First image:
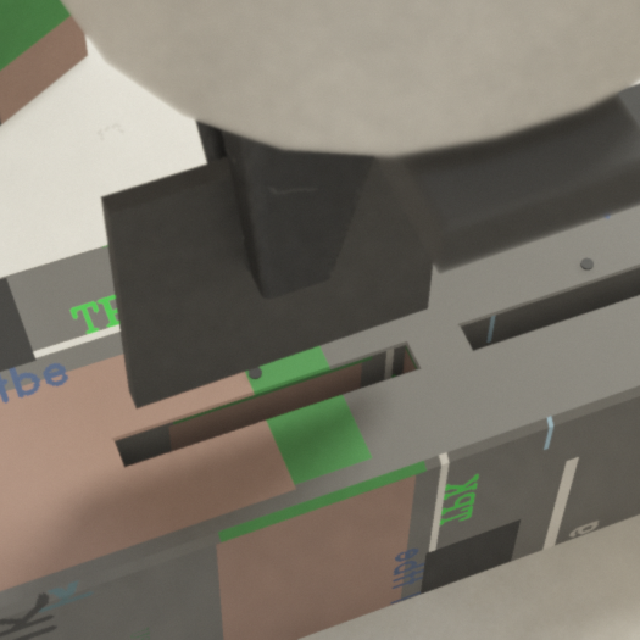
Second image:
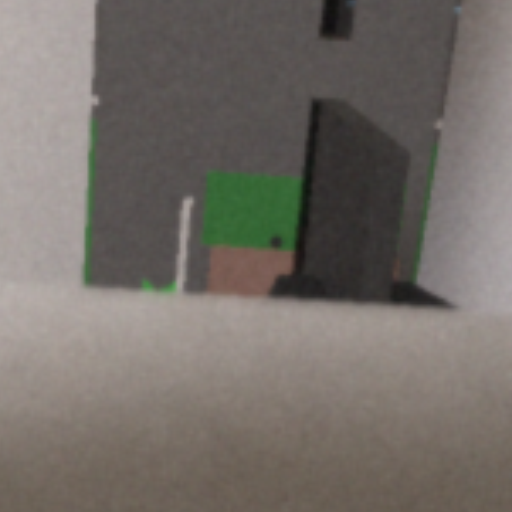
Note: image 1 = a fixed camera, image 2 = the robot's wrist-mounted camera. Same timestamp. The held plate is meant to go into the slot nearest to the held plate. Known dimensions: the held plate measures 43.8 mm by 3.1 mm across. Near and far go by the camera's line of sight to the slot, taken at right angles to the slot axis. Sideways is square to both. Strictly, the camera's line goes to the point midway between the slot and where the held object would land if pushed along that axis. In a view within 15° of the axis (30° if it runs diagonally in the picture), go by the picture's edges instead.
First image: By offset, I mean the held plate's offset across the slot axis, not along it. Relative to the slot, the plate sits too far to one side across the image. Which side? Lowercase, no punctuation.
right
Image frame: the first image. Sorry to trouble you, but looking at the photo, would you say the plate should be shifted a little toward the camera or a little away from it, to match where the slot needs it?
toward
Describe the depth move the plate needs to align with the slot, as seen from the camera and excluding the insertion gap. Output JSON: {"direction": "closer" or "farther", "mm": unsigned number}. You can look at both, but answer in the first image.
{"direction": "closer", "mm": 1.5}
